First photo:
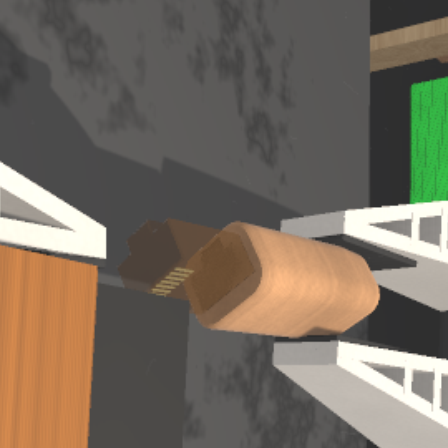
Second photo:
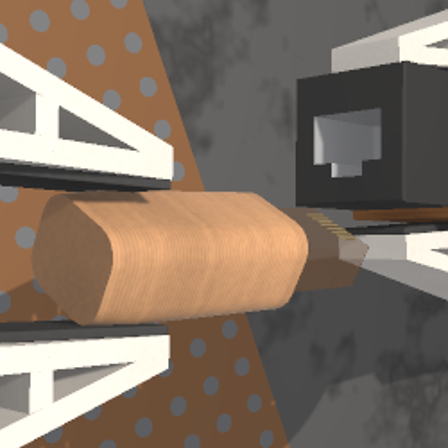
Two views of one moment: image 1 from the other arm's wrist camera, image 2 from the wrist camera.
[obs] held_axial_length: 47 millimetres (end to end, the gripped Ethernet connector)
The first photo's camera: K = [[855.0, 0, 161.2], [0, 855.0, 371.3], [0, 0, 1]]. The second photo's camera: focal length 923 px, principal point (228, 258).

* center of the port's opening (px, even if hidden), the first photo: (131, 380)
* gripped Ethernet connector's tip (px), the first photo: (148, 262)
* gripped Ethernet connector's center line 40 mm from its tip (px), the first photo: (318, 292)
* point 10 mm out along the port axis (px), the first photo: (183, 385)
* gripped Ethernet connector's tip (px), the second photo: (333, 246)
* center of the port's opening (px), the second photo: (346, 137)
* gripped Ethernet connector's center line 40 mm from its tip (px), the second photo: (117, 256)
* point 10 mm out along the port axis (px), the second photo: (302, 130)
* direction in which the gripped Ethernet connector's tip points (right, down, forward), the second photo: [0.71, -0.04, 0.70]
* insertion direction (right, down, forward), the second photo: [0.71, 0.00, 0.70]
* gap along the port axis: 2.3 mm
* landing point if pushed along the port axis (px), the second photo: (343, 246)
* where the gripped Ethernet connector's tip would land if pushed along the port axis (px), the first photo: (136, 259)
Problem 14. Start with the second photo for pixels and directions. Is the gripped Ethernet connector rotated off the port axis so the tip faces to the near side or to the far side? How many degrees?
far side, 0.3 degrees
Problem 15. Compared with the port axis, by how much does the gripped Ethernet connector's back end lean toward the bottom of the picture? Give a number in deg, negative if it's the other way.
2.4
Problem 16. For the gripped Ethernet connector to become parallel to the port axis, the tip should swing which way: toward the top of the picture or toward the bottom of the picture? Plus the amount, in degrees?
down, 2.4 degrees
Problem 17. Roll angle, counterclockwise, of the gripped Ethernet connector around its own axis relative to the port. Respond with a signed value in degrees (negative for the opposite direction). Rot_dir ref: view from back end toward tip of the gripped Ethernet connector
-29.6
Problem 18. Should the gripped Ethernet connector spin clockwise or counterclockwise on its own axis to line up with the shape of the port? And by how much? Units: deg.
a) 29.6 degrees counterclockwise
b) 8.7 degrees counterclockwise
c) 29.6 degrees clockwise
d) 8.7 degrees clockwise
a
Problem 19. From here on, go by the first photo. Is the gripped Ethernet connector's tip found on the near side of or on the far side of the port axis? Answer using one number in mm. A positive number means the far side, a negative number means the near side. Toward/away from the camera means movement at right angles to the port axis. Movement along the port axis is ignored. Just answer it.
3.0
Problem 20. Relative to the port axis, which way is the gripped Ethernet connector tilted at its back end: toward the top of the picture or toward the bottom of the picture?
up
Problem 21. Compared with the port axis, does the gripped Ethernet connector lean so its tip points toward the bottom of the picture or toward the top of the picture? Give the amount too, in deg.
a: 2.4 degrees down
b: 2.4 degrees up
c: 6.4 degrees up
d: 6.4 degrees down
a
